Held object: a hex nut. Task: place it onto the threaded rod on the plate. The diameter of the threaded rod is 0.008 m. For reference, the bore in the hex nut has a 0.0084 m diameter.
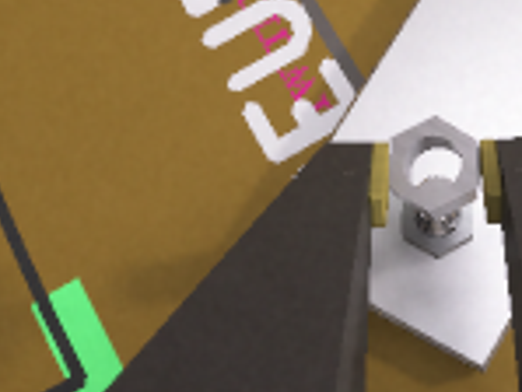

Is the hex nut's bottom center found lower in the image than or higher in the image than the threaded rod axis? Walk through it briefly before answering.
Bottom at (438, 174), threaded rod at (437, 198)
Gap along the axis ≈ 12.5 mm
Pushed straight on, it lands at (438, 191)
Its miss has a component of 6.2 px up in the image
Scale that way ≈ 5.89 px/mm
Offset = 6.2 / 5.89 = 1.1 mm
=> higher
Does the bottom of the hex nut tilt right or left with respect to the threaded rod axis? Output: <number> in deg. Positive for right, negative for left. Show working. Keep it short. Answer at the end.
Bottom at (438, 174)
10 mm back along its center line: (429, 156)
If it were straight, that would be at (437, 158)
The difference has a component of 8.3 px left
At about 7.01 px/mm, that's 8.3 / 7.01 = 1.2 mm
Its tail end leans asin(1.2 / 10) = 7° that way, so its bottom points right
=> 7
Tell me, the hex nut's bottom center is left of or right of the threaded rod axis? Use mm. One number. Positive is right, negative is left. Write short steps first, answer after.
Bottom at (438, 174), threaded rod at (437, 198)
Gap along the axis ≈ 12.5 mm
Pushed straight on, it lands at (438, 191)
Its miss has a component of 1.1 px right
Scale that way ≈ 6.06 px/mm
Offset = 1.1 / 6.06 = 0.2 mm
=> 0.2
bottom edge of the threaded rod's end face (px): (437, 220)
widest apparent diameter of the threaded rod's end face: 46 px
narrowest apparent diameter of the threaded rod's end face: 45 px
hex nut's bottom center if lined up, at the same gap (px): (436, 181)
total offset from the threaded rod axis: 1.1 mm
